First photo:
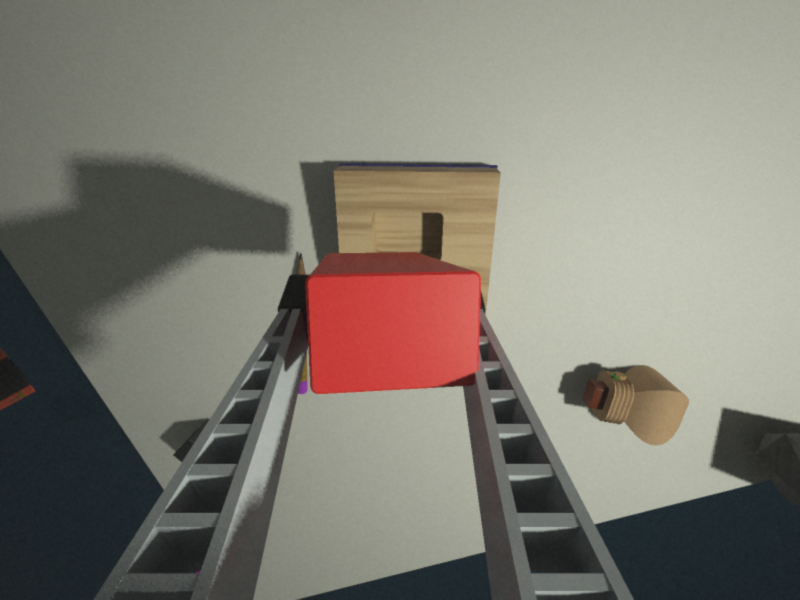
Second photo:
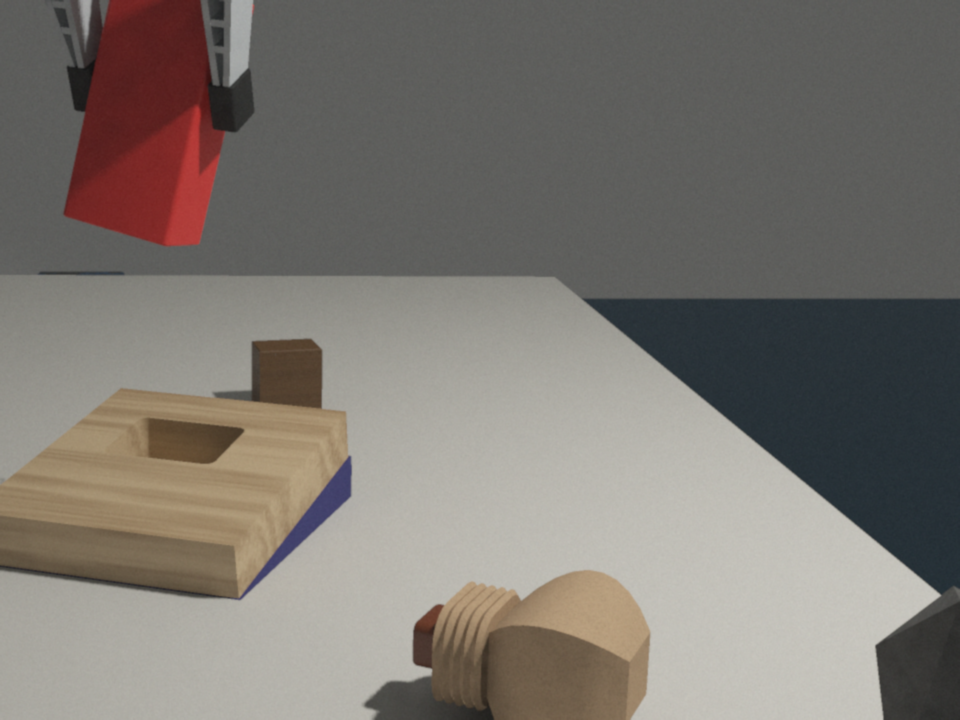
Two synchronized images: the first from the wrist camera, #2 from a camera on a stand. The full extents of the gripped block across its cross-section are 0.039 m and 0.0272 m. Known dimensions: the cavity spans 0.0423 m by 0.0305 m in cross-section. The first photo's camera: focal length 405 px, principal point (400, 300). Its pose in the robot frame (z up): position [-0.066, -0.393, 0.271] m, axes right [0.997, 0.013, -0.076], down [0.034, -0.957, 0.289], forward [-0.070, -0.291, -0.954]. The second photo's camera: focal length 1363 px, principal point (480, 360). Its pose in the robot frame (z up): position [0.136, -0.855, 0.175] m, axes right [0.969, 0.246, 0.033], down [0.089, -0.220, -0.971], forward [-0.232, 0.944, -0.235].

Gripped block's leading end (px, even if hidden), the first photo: (373, 284)
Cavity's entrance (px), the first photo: (407, 237)
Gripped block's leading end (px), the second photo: (132, 230)
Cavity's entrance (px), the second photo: (175, 440)
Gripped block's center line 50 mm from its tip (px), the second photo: (164, 85)
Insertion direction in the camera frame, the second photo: [0.01, 0.92, 0.38]
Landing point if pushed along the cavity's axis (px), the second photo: (154, 434)
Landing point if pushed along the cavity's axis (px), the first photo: (390, 232)
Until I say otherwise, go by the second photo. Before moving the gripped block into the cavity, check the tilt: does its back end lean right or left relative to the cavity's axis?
Right
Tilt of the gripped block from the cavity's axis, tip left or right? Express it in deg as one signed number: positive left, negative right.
18
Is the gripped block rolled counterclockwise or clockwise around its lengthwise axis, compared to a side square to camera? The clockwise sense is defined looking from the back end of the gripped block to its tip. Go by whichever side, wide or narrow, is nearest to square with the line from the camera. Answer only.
Clockwise
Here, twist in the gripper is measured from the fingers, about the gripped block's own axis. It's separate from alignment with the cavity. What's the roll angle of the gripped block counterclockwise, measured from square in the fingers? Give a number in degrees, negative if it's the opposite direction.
0
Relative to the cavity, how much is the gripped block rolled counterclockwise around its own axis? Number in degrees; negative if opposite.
0
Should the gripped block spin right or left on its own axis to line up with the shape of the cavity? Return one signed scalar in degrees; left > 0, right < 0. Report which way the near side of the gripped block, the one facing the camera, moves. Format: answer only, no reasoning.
0
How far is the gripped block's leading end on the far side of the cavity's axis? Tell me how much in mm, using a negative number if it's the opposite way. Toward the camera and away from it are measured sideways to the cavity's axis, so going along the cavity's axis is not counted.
6.9
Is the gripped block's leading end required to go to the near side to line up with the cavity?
Yes
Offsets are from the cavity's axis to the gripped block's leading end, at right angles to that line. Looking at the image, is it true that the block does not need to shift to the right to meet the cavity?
No
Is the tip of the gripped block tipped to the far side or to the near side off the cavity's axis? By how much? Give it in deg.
Near side, 9°
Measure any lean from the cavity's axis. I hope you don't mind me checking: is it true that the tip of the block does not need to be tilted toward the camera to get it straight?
Yes
